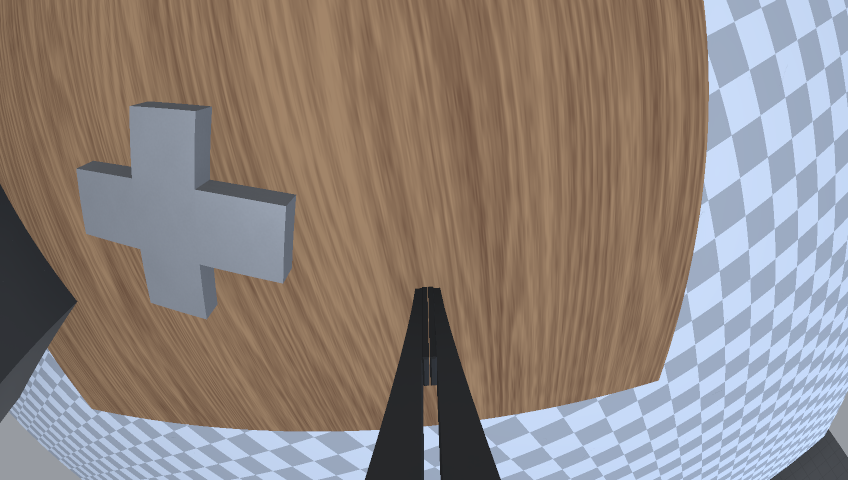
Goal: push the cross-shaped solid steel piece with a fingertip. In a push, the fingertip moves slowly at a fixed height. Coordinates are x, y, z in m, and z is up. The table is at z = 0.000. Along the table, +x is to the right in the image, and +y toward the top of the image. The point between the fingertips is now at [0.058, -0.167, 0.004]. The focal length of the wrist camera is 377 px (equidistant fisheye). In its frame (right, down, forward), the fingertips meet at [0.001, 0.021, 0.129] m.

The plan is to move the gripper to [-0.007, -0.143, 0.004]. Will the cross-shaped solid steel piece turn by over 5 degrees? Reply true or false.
false

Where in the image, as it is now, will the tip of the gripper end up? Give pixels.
[238, 238]

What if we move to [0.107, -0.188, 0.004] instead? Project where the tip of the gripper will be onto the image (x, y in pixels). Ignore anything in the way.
[554, 339]

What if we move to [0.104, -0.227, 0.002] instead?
[528, 401]
